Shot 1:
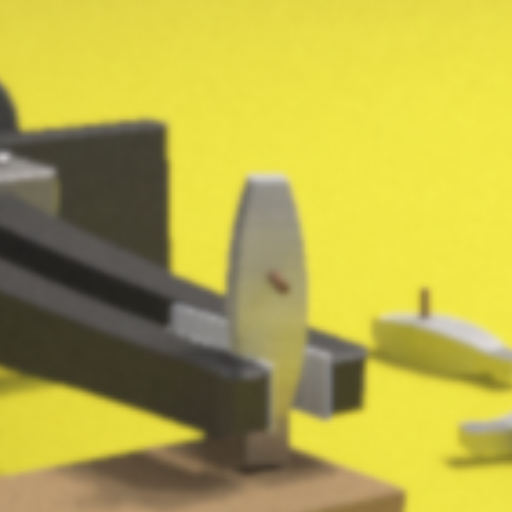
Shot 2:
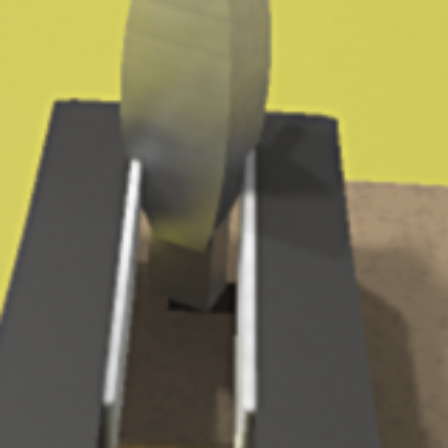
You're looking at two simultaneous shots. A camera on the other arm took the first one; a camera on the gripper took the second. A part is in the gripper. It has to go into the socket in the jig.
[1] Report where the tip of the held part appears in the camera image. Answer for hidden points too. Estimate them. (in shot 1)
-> (265, 461)

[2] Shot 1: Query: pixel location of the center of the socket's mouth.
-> (257, 468)

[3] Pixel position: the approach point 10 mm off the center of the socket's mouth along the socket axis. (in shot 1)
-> (256, 382)

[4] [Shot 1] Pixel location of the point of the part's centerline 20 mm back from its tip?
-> (266, 287)

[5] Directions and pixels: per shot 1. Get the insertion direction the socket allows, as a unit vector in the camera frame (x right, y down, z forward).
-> [-0.04, 0.92, 0.40]

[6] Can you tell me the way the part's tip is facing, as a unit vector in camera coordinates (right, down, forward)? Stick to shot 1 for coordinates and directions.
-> [-0.06, 0.91, 0.40]

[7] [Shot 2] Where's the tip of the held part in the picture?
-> (187, 290)

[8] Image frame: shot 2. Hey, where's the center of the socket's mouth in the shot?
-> (203, 295)

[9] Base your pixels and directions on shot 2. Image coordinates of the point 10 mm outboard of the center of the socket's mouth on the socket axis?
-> (210, 193)

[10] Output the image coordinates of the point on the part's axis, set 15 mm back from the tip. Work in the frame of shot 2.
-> (194, 128)

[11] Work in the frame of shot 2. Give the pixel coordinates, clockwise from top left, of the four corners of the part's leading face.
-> (166, 267), (225, 288), (208, 313), (148, 291)

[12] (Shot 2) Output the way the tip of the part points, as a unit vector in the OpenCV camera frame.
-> [-0.08, 0.81, 0.58]

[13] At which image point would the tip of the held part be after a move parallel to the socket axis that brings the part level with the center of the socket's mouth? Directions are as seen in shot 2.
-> (186, 295)

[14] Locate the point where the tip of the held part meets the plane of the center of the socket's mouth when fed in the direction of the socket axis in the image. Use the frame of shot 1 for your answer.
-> (265, 466)

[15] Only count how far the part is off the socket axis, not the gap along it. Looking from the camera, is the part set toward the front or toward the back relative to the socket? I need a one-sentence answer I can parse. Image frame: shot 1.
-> It is set toward the back.

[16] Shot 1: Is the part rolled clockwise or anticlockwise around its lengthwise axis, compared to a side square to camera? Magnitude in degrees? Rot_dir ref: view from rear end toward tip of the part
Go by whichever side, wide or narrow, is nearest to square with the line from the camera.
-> Hard to tell from this view: probably between 0 degrees and 38 degrees anticlockwise. I'd look again from closer, or from another side.

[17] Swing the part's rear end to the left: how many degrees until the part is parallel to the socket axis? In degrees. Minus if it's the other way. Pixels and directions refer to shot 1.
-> +1

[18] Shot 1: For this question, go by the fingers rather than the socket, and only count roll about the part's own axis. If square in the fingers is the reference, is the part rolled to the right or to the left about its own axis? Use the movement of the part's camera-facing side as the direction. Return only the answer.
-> left

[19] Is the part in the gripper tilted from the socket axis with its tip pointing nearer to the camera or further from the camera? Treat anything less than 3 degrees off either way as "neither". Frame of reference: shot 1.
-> neither

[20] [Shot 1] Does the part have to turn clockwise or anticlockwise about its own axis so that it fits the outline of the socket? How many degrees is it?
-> 24 degrees anticlockwise

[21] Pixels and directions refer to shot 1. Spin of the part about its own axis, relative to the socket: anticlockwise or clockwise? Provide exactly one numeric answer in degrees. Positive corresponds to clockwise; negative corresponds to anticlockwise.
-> +24

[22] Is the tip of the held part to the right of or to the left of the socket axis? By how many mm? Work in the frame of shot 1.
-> 0.9 mm right

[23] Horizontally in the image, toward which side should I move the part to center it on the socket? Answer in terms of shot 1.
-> The left.
